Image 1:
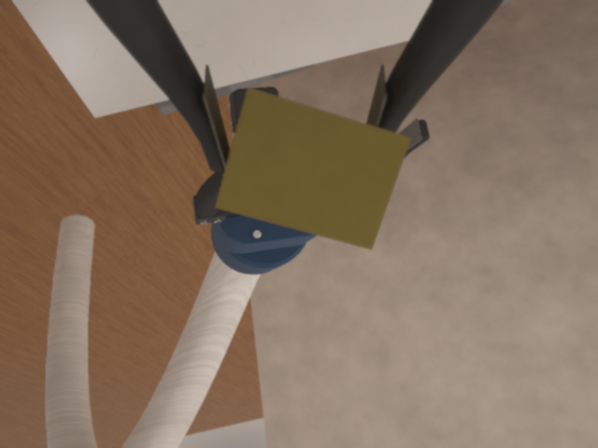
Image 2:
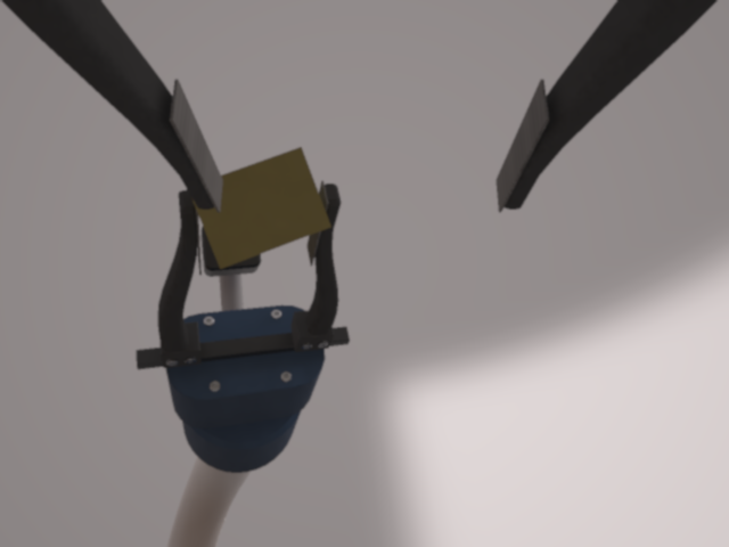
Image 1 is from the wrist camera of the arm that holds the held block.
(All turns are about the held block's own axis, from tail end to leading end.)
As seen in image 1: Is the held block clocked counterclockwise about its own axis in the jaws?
No
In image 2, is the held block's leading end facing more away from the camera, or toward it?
Toward
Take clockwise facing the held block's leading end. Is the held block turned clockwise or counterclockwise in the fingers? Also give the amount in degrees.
Counterclockwise, 17 degrees
